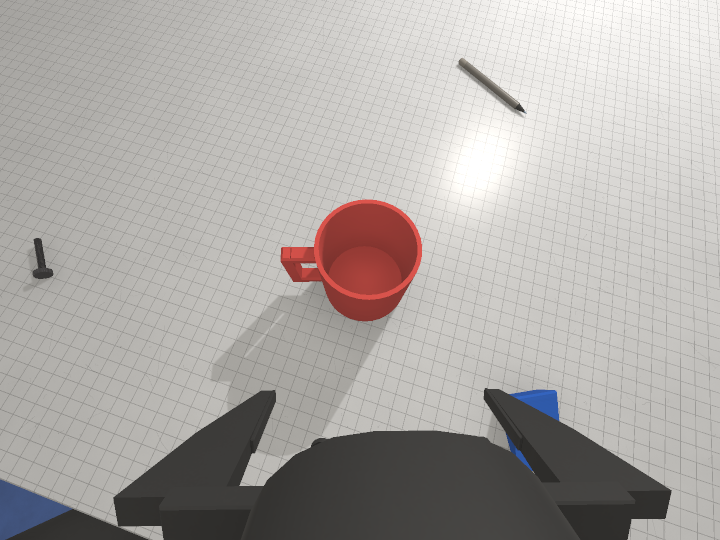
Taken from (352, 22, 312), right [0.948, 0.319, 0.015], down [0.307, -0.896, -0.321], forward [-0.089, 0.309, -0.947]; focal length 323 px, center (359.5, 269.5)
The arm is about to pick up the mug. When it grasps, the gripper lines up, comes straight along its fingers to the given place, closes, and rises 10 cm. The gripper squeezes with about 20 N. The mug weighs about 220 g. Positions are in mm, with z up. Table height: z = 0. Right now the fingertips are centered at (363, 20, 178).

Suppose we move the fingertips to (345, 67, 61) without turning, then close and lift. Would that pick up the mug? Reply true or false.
false

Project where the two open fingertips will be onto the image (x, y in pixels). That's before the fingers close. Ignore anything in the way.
(312, 319) and (416, 318)

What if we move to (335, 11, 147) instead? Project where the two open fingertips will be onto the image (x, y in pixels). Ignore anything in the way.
(228, 391) and (398, 390)

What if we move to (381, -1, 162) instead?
(304, 460) and (500, 458)

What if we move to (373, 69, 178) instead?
(341, 287) and (527, 287)

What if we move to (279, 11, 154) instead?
(114, 351) and (286, 350)

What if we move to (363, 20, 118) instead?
(300, 390) and (443, 389)
